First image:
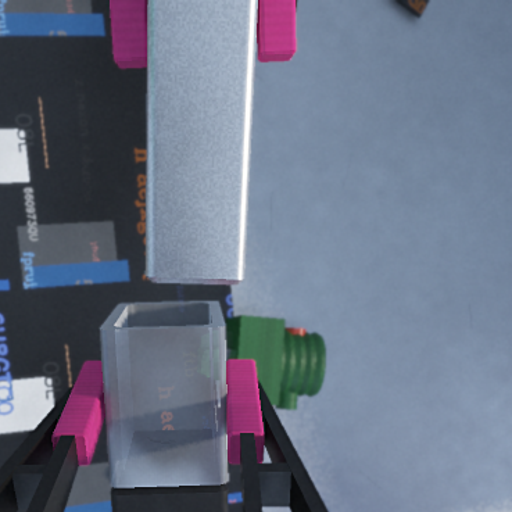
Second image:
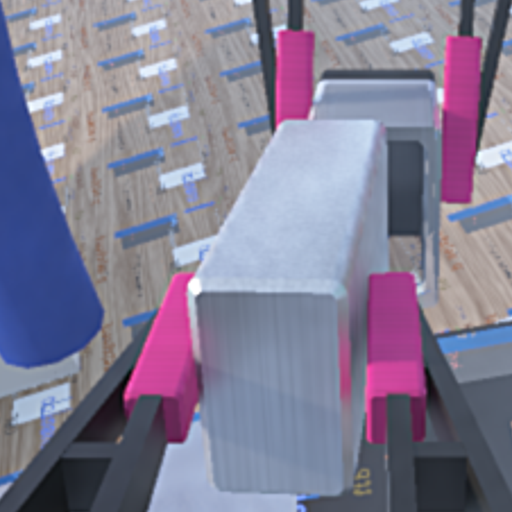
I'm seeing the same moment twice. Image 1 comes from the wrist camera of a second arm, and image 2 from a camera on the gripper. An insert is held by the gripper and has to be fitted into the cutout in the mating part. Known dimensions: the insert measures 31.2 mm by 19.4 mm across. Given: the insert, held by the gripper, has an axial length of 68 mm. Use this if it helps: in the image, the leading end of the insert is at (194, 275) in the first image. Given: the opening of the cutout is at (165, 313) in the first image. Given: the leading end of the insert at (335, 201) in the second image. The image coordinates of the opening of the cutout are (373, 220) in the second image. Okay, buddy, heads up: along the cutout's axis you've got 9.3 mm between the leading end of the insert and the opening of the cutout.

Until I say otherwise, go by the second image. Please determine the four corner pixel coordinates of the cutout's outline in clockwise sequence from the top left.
(317, 140), (428, 140), (425, 296), (322, 295)
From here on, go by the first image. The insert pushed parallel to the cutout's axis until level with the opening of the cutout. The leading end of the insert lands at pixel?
(195, 318)
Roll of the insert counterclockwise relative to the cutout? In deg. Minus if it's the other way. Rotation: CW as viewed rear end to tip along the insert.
0.6
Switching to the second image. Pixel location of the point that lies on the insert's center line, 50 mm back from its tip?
(293, 328)
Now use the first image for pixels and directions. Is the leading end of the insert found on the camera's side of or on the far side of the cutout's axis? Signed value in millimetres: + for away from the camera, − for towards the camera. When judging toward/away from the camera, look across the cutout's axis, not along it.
-8
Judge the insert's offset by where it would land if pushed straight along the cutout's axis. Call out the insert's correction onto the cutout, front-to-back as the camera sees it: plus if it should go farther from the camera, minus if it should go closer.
+8 mm
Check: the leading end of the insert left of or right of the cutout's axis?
right
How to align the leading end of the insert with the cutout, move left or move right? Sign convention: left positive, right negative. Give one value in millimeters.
7
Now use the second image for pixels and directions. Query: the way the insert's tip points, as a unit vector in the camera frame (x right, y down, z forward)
[0.09, -0.42, 0.90]
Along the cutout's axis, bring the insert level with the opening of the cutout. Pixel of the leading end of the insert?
(337, 183)
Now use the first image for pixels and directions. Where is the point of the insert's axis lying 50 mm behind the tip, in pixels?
(201, 18)
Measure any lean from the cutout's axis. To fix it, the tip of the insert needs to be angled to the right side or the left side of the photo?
It needs to be angled to the right side.
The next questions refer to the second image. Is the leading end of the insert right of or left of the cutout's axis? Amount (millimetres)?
left, 8 mm
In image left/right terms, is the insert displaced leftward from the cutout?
Yes
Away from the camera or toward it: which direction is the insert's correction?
Away from the camera.
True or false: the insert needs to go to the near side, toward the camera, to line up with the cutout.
False
